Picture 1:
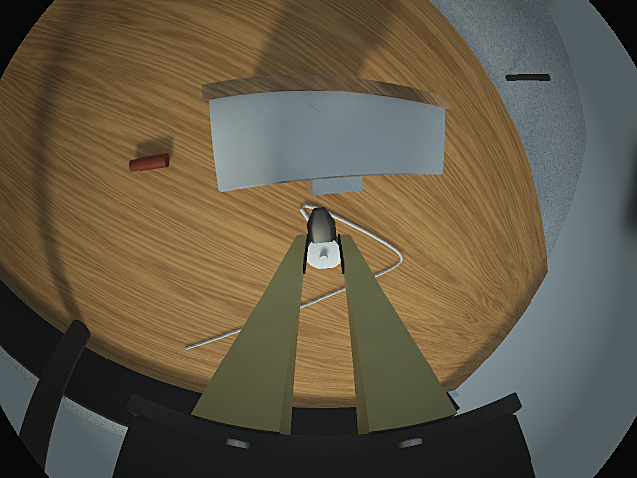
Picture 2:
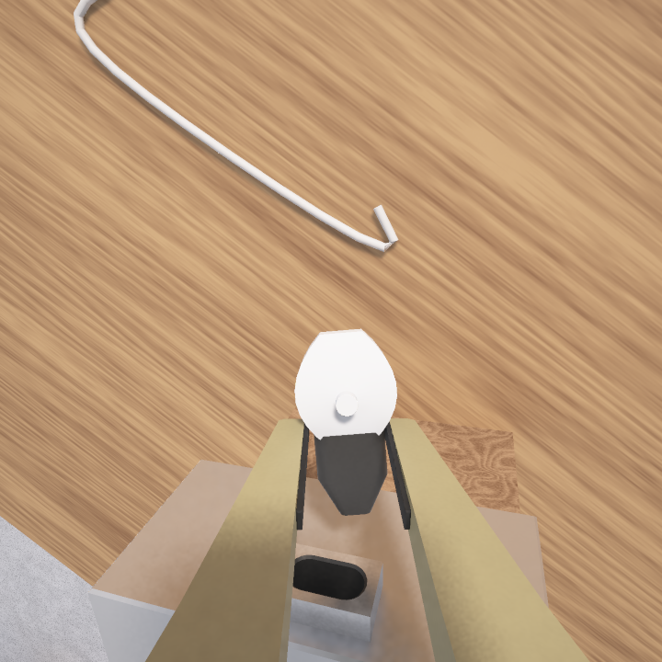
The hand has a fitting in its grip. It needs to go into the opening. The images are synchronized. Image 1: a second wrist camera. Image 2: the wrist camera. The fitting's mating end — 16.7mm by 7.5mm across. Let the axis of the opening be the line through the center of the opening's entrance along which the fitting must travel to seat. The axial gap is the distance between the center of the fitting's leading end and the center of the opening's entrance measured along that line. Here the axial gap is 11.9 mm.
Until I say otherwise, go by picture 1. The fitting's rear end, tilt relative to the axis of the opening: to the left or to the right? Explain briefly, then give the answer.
Tip at (319, 209)
30 mm back along its center line: (324, 250)
If it were straight, that would be at (321, 258)
The difference has a component of 2.6 px to the right
At about 1.66 px/mm, that's 2.6 / 1.66 = 1.6 mm
Its rear end leans asin(1.6 / 30) = 3° that way, so its tip points to the left
Answer: Right

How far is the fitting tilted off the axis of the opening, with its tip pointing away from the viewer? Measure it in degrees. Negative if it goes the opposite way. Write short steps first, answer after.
Tip at (319, 209)
30 mm back along its center line: (324, 250)
If it were straight, that would be at (321, 258)
The difference has a component of 6.2 px away from the viewer
At about 0.79 px/mm, that's 6.2 / 0.79 = 7.8 mm
Its rear end leans asin(7.8 / 30) = 15° that way, so its tip points toward the viewer
Answer: -15

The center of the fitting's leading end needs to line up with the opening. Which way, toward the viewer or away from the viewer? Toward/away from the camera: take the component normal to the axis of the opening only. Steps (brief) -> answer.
Picture 1: tip at (319, 209), opening at (333, 189)
Picture 2: tip at (355, 511), opening at (326, 576)
Let g be the gap along the axis, d the offset away from picture 1's camera, and s the offset to the right in picture 1
s ≈ -7.4 mm
In picture 1 it looks 10.1 mm out along the axis: 0.98 g - 0.21 d - 0.01 s = 10.1
In picture 2 it looks 13.5 mm out along the axis: 0.65 g + 0.76 d + 0.03 s = 13.5
Solving: g = 11.9 mm, d = 7.9 mm
Answer: Toward

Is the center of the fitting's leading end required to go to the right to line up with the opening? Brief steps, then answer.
Tip at (319, 209), opening at (333, 189)
Gap along the axis ≈ 11.9 mm
Pushed straight in, it lands at (318, 187)
Its miss has a component of 14.9 px to the left
Scale that way ≈ 2.0 px/mm
Offset = 14.9 / 2.0 = 7.4 mm
Answer: Yes

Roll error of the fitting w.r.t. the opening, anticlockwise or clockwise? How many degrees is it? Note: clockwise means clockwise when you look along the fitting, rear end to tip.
17° anticlockwise
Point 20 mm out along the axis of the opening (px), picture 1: (334, 228)
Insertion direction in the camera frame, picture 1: [-0.04, -0.90, -0.43]
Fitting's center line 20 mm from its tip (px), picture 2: (348, 431)
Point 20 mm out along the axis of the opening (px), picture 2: (323, 509)
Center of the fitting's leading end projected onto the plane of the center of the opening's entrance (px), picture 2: (356, 548)
